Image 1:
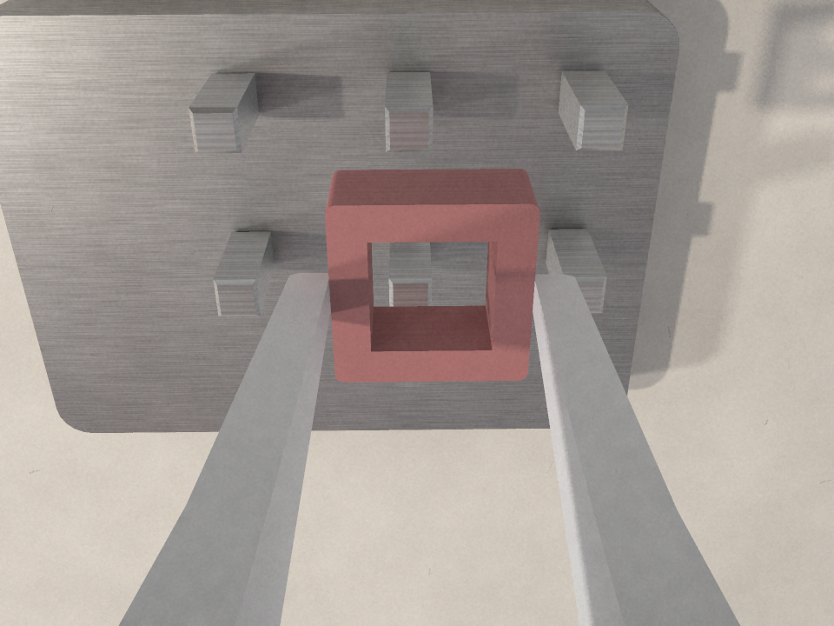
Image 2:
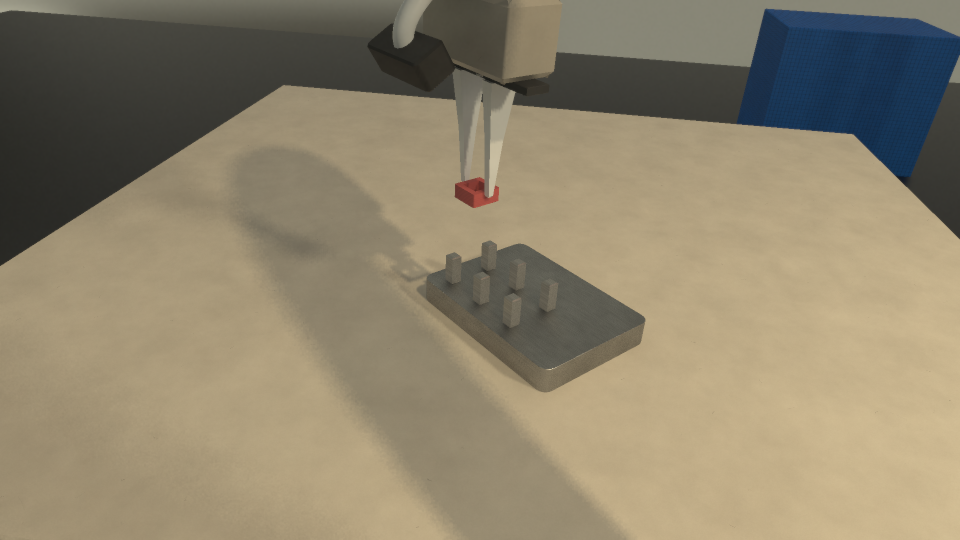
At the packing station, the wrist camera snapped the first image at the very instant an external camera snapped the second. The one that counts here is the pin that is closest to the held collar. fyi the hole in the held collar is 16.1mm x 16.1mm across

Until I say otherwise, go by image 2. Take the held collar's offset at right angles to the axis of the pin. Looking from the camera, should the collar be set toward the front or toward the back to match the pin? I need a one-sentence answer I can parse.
It should be set toward the back.
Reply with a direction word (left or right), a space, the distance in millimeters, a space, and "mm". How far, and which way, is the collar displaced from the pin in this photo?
left 7.5 mm
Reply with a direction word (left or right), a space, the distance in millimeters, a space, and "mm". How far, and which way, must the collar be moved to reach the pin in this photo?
right 7.5 mm
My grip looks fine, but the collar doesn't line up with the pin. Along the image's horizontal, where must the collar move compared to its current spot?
To the right of it.
